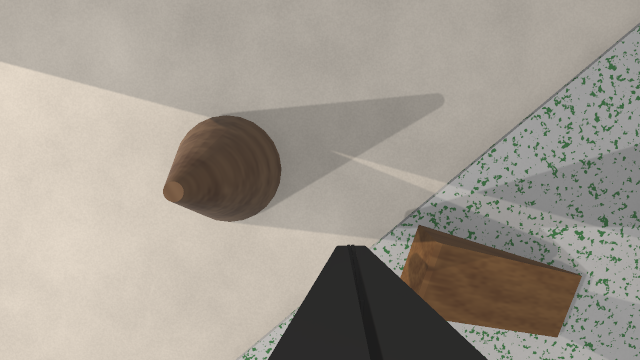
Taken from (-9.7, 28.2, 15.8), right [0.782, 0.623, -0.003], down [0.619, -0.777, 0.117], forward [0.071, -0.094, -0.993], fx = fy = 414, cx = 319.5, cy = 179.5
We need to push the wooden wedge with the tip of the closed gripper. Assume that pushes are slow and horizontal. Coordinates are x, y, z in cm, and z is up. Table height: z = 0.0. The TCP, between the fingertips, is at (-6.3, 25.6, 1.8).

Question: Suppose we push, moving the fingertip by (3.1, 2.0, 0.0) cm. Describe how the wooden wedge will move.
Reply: It slides, and turns clockwise by about 10° (seen from above).
